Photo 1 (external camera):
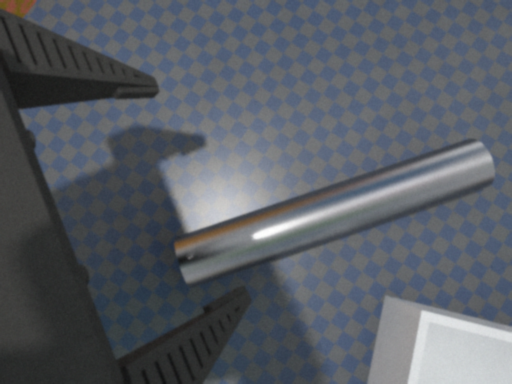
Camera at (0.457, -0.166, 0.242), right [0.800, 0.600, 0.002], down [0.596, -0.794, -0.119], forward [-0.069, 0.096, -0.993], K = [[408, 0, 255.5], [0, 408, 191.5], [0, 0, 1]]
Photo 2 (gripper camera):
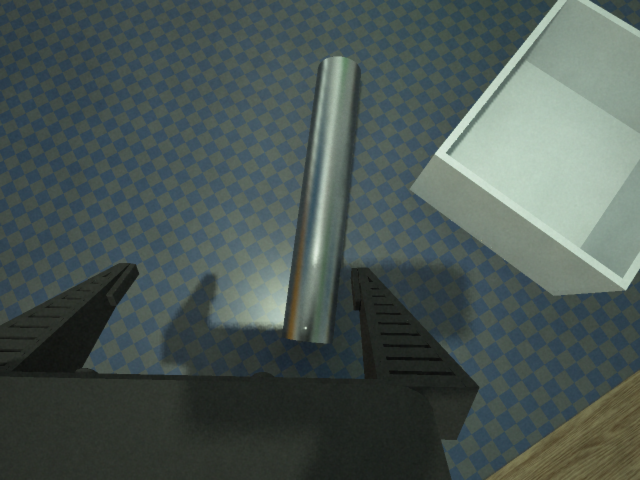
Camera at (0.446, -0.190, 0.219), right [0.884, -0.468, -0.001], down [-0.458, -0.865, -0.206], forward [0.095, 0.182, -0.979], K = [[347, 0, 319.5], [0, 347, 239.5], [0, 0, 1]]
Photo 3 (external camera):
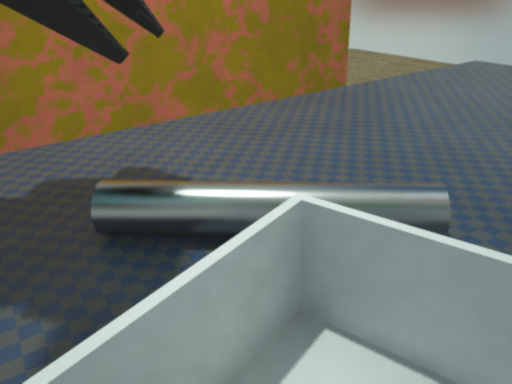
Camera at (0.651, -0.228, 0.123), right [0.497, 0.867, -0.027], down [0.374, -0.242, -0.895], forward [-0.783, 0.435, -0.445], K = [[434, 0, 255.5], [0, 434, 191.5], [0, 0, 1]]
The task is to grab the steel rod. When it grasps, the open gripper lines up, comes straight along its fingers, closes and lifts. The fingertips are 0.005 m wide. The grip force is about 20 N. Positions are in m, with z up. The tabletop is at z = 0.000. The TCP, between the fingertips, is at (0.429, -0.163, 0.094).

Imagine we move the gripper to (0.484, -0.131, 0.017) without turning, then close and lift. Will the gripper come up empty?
No

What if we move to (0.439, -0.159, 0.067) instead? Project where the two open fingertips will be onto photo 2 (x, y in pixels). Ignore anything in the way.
(187, 255) and (361, 259)

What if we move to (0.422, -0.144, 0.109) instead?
(73, 220) and (309, 225)

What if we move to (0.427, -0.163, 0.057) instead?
(175, 279) and (341, 283)
